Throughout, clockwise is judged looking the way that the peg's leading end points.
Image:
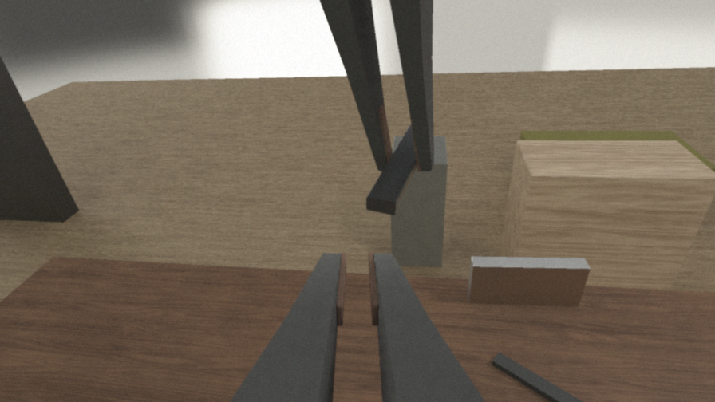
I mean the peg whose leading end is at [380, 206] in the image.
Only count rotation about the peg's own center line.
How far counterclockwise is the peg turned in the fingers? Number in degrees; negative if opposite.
+12
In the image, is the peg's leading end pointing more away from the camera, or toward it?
toward
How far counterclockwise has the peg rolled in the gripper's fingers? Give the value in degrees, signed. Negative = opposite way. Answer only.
+12
